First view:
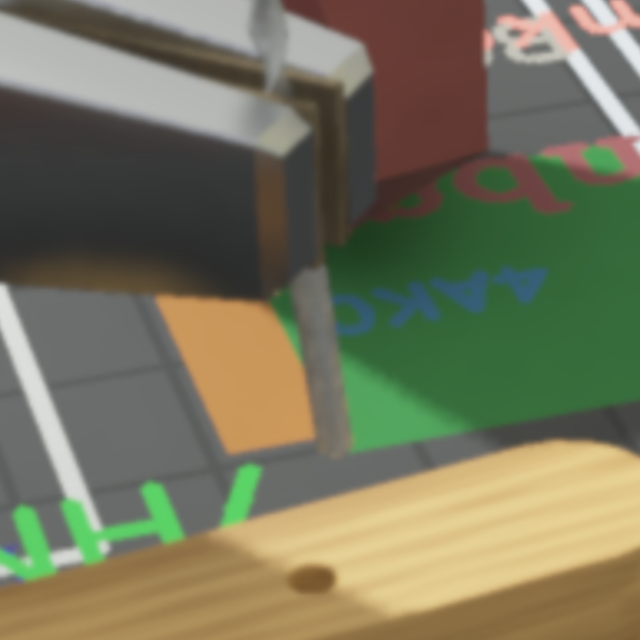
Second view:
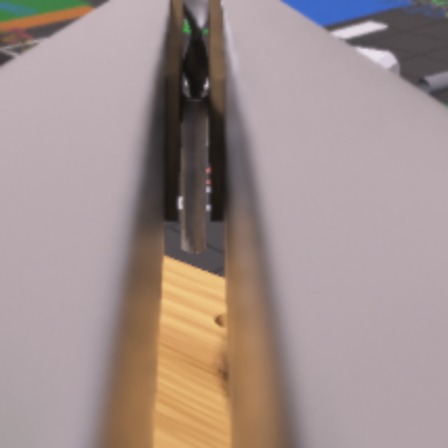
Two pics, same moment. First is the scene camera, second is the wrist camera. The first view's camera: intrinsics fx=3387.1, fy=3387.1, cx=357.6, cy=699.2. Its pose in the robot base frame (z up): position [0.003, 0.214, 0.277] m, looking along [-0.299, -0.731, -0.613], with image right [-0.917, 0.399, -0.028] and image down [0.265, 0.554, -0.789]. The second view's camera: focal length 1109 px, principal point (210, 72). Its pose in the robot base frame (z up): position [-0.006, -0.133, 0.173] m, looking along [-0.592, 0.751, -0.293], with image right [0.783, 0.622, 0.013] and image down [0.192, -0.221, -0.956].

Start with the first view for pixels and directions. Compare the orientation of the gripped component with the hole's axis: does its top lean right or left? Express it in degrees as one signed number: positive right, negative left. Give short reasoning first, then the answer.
Leading end at (335, 449)
30 mm back along its center line: (287, 151)
If it were straight, that would be at (324, 157)
The difference has a component of 36.7 px left
At about 11.63 px/mm, that's 36.7 / 11.63 = 3.2 mm
Its top leans asin(3.2 / 30) = 6° that way, so its leading end points right
=> -6
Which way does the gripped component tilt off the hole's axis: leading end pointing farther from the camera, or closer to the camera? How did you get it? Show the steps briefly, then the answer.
Leading end at (335, 449)
30 mm back along its center line: (287, 151)
If it were straight, that would be at (324, 157)
The difference has a component of 9.9 px farther from the camera
At about 5.65 px/mm, that's 9.9 / 5.65 = 1.8 mm
Its top leans asin(1.8 / 30) = 3° that way, so its leading end points closer to the camera
=> Closer
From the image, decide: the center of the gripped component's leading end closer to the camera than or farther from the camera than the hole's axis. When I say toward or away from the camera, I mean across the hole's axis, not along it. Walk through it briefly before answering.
The first view: leading end at (335, 449), hole at (312, 577)
The second view: leading end at (193, 248), hole at (231, 319)
Let g be the gap along the axis, d the offset away from the first view's camera, and s the offset to the right in the first view
s ≈ 2.6 mm
In the first view it looks 11.6 mm out along the axis: 0.81 g + 0.58 d = 11.6
In the second view it looks 9.4 mm out along the axis: 0.87 g - 0.26 d + 0.42 s = 9.4
Solving: g = 11.0 mm, d = 4.7 mm
=> Farther
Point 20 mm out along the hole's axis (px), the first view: (304, 394)
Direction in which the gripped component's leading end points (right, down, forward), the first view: [0.13, 0.81, 0.56]
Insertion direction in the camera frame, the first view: [0.03, 0.79, 0.61]
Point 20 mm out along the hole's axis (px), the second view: (234, 187)
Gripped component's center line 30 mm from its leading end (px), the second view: (195, 46)
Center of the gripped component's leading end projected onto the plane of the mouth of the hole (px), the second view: (193, 319)
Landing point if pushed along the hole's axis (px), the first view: (339, 546)
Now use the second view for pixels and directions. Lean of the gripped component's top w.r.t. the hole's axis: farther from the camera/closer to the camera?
Closer
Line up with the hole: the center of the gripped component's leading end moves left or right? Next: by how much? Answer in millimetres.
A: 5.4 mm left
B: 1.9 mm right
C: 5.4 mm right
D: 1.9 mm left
C
